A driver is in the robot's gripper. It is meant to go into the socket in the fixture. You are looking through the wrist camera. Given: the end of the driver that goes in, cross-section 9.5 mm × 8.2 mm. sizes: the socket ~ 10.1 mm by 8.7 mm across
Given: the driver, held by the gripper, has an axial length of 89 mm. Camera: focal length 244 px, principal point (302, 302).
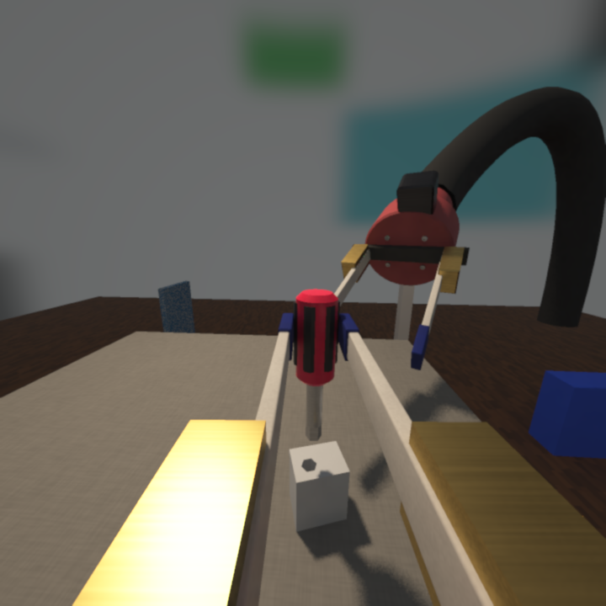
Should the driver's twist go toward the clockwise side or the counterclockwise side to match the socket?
counterclockwise
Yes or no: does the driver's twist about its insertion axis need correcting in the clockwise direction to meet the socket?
No
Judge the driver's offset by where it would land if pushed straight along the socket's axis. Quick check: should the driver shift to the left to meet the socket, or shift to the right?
It should shift to the left.
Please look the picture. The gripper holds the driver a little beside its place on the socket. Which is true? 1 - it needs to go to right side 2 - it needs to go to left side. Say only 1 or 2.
2
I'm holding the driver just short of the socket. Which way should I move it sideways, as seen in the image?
Left.
